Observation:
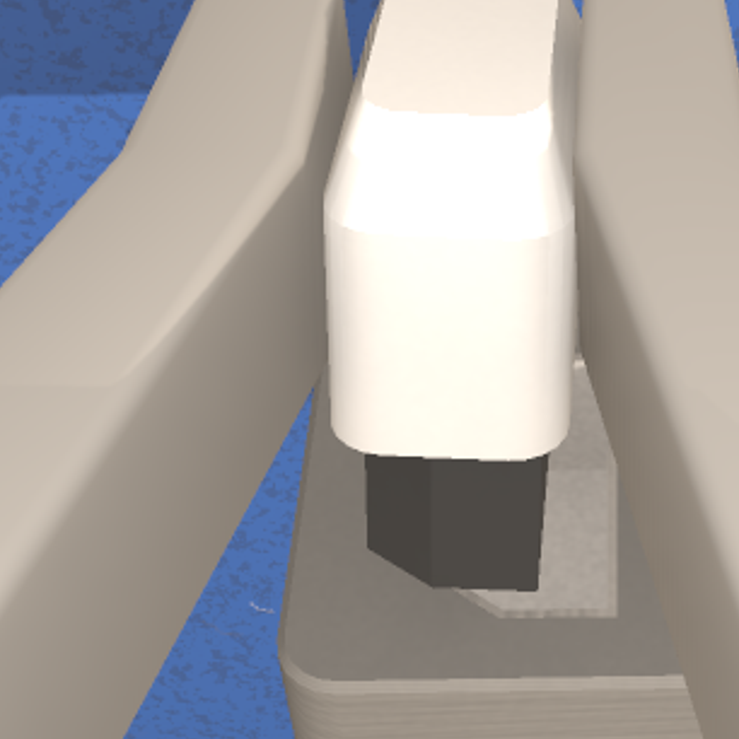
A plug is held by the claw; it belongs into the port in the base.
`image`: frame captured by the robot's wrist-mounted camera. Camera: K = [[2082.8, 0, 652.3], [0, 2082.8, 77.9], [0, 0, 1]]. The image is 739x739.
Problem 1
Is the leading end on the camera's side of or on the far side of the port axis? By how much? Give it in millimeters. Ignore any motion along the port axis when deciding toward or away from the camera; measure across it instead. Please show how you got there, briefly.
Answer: Leading end at (464, 477), port at (525, 478)
Gap along the axis ≈ 3.4 mm
Pushed straight in, it lands at (467, 507)
Its miss has a component of 23.1 px towards the camera
Scale that way ≈ 10.86 px/mm
Offset = 23.1 / 10.86 = 2.1 mm
Answer: camera's side, 2.1 mm
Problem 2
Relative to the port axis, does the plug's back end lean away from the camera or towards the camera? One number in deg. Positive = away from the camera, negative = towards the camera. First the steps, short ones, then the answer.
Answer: If it were straight, the plug would be seen about 40° from end-on
It's seen about 49° from end-on
Its back end leans 49 - 40 = 9° away from the camera, so its leading end points towards the camera
Answer: 9
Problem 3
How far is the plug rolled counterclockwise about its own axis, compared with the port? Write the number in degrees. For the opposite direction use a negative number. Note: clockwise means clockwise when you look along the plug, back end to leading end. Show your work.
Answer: Across its leading end, its midline runs from (382, 473) to (547, 480)
Matched to the port, that would run from (381, 475) to (547, 479)
So it's rolled about 2° clockwise
Answer: -2
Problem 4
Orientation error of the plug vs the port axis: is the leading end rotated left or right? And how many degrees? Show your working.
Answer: Leading end at (464, 477)
30 mm back along its center line: (465, 114)
If it were straight, that would be at (432, 162)
The difference has a component of 36.4 px right
At about 15.99 px/mm, that's 36.4 / 15.99 = 2.3 mm
Its back end leans asin(2.3 / 30) = 4° that way, so its leading end points left
Answer: left, 4 degrees
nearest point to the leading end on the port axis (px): (523, 447)
